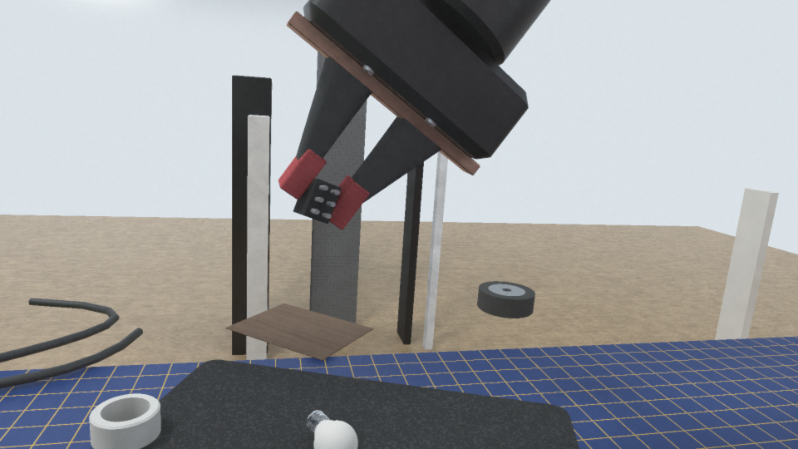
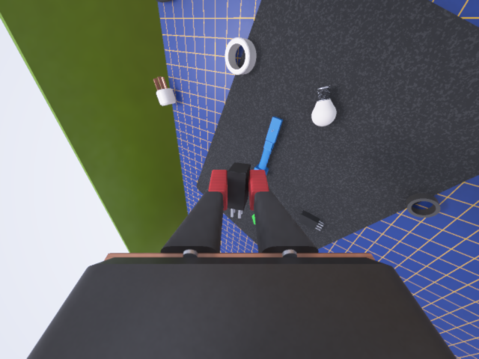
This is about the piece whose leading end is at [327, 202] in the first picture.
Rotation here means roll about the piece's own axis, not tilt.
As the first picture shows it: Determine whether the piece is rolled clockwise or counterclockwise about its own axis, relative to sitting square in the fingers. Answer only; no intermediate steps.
Counterclockwise
